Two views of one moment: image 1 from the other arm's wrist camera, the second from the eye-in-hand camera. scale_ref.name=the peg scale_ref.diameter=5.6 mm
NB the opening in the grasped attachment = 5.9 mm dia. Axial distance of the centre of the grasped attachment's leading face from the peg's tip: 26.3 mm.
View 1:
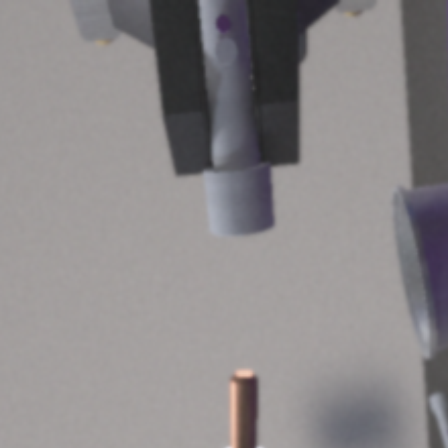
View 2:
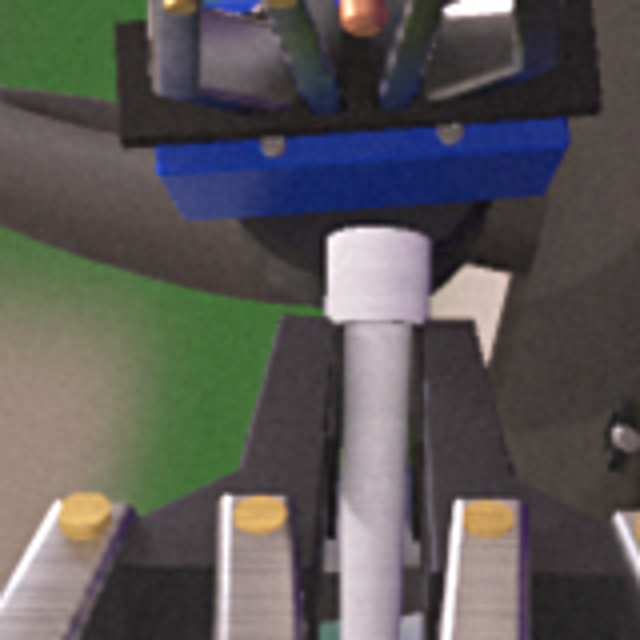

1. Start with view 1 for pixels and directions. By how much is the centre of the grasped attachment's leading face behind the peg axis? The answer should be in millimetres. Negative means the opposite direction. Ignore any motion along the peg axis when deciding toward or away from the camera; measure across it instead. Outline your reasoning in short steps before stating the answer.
View 1: leading end at (242, 228), peg at (244, 373)
View 2: leading end at (379, 239), peg at (365, 30)
Let g be the gap along the axis, d the offset away from view 1's camera, and s the offset to the right in view 1
s ≈ -0.3 mm
In view 1 it looks 25.6 mm out along the axis: 0.92 g + 0.39 d = 25.6
In view 2 it looks 23.2 mm out along the axis: 0.93 g - 0.36 d + 0.01 s = 23.2
Solving: g = 26.3 mm, d = 3.5 mm
So: 3.5

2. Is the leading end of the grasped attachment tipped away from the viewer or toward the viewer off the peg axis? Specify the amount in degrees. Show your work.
If it were straight, the grasped attachment would be seen about 78° from end-on
It's seen about 79° from end-on
Its tail end leans 79 - 78 = 1° away from the viewer, so its leading end points toward the viewer
So: Toward, 1 degree

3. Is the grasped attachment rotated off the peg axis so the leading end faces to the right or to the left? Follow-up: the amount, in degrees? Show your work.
Leading end at (242, 228)
30 mm back along its center line: (224, 28)
If it were straight, that would be at (242, 27)
The difference has a component of 17.9 px to the left
At about 6.4 px/mm, that's 17.9 / 6.4 = 2.8 mm
Its tail end leans asin(2.8 / 30) = 5° that way, so its leading end points to the right
So: Right, 5 degrees
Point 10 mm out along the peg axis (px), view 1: (244, 324)
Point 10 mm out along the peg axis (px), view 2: (371, 111)
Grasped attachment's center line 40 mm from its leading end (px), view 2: (372, 593)
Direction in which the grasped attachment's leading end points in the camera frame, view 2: [0.02, -0.99, 0.13]
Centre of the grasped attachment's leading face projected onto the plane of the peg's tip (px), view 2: (362, 19)
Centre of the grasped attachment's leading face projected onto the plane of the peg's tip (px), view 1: (242, 366)

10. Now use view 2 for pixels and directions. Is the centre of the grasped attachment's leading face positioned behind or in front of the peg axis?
In front

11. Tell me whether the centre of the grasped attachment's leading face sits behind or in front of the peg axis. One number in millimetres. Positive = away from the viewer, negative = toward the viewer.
-3.6
